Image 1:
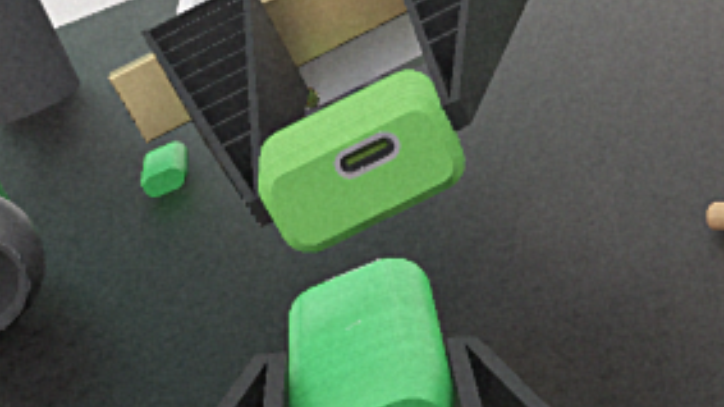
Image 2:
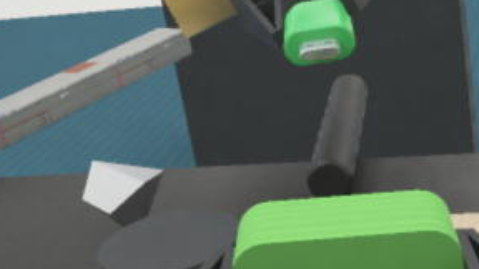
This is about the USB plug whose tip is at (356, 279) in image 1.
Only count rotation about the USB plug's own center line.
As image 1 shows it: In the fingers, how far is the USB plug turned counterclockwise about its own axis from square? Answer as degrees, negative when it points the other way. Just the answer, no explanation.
18
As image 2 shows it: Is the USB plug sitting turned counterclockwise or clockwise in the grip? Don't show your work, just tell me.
Clockwise
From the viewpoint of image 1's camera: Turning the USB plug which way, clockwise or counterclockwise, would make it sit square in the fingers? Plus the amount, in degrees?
18° clockwise
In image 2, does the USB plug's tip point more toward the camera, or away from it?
Toward
